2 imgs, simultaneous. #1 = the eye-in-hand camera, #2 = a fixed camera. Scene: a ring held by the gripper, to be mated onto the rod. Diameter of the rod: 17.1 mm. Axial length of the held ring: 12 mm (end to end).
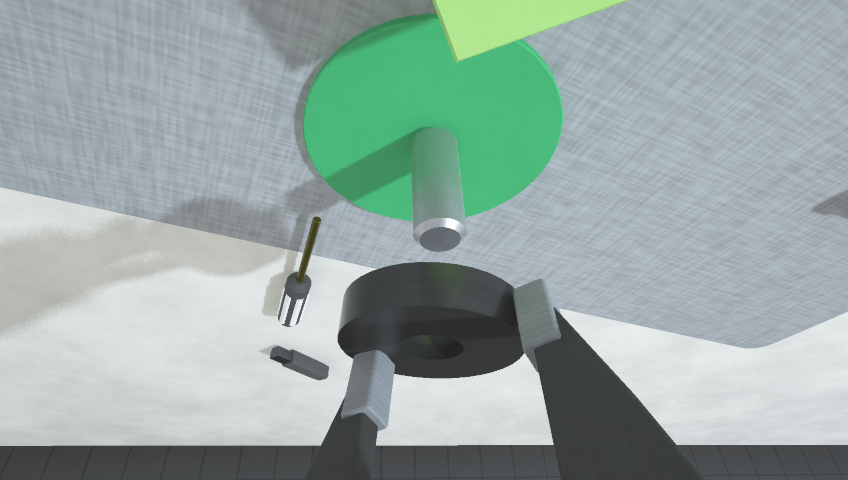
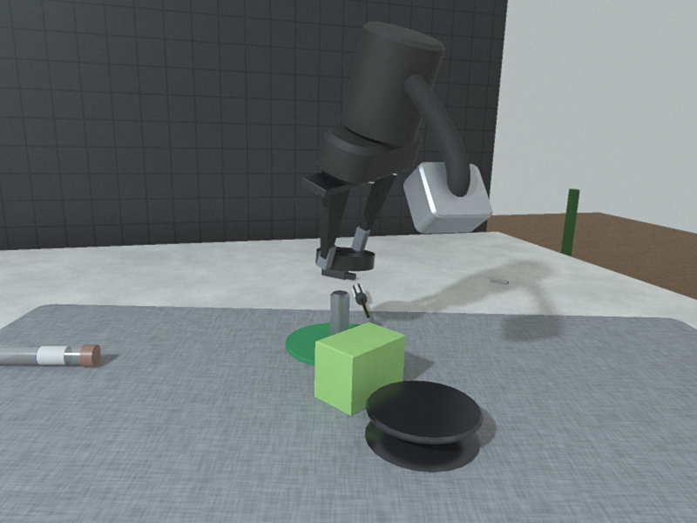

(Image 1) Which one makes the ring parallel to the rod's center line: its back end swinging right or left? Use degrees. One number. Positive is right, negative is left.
5

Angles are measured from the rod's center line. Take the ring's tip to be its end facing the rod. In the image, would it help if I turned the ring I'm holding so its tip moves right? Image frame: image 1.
No

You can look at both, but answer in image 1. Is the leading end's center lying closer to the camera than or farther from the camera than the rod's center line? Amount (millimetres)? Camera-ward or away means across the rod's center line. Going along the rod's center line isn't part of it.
closer, 0.4 mm

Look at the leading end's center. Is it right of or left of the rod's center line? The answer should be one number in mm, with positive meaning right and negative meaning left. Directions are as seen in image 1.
-3.4

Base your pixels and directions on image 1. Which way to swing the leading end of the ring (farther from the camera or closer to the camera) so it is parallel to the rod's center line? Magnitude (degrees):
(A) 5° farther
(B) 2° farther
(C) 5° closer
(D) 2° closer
B

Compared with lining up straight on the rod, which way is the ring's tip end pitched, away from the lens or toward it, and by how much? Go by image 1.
Toward the lens, 2°
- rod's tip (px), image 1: (440, 239)
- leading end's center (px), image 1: (432, 307)
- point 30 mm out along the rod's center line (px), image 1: (446, 326)
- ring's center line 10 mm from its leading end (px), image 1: (431, 340)
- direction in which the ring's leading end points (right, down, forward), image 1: [0.05, -0.83, 0.56]
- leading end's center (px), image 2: (344, 265)
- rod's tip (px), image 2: (340, 292)
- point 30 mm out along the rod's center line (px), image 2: (341, 259)
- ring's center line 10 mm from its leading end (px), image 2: (345, 253)
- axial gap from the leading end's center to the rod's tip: 24.3 mm
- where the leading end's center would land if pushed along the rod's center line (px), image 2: (343, 292)
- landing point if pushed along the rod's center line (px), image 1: (429, 239)

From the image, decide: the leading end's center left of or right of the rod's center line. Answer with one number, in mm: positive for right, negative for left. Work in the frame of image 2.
3.2

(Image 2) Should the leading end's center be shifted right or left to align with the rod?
left

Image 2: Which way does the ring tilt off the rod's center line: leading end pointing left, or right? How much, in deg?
left, 3°

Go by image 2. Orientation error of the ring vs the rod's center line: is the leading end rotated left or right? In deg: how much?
left, 3°
